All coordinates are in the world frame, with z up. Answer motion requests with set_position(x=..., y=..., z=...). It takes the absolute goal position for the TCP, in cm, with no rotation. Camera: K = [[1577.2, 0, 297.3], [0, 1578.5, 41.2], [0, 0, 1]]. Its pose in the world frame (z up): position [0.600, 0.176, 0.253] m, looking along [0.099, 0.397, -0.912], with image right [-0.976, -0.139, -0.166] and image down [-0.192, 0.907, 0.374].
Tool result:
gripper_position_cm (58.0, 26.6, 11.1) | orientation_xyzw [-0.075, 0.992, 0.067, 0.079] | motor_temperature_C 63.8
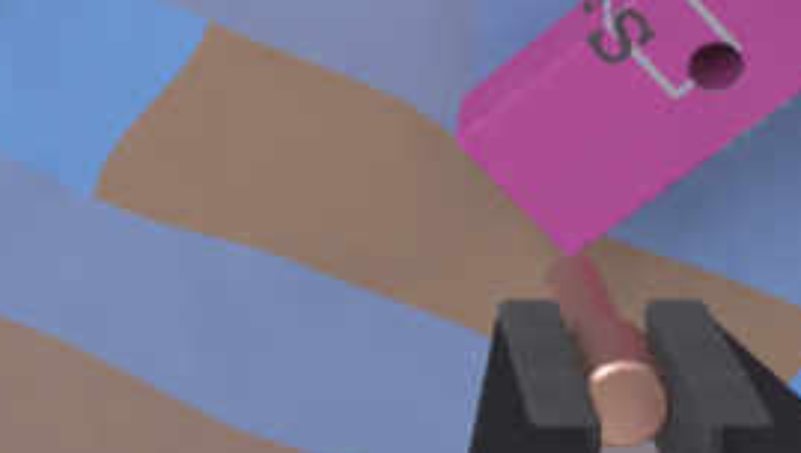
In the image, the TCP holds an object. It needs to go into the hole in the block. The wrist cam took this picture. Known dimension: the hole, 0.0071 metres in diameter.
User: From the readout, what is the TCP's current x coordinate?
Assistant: 58.0 cm
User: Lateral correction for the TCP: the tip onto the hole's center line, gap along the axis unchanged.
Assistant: set_position(x=56.4, y=25.2, z=11.1)
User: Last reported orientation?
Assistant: [-0.075, 0.992, 0.067, 0.079]
